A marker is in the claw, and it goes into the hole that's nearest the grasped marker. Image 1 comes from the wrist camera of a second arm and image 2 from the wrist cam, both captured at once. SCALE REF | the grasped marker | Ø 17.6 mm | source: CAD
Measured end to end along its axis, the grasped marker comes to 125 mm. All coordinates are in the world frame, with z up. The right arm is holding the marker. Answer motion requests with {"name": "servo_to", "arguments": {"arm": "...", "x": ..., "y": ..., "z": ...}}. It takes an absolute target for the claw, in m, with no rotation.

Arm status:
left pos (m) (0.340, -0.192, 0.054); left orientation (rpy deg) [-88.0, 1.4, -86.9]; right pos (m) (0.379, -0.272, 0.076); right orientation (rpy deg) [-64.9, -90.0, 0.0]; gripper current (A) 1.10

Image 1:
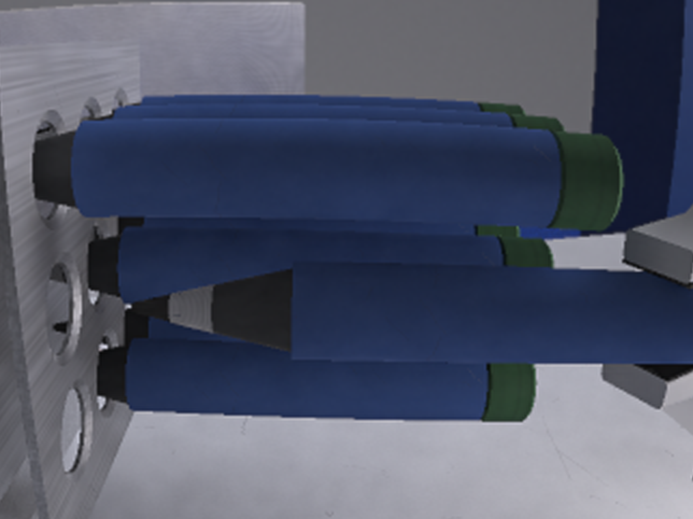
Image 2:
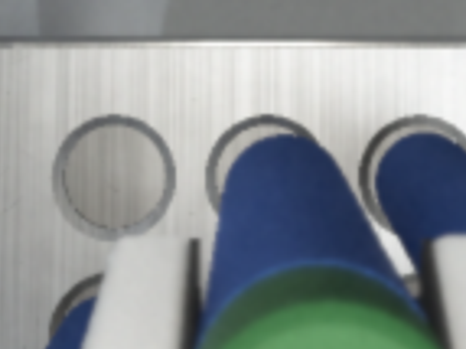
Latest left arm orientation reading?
[-88.0, 1.4, -86.9]
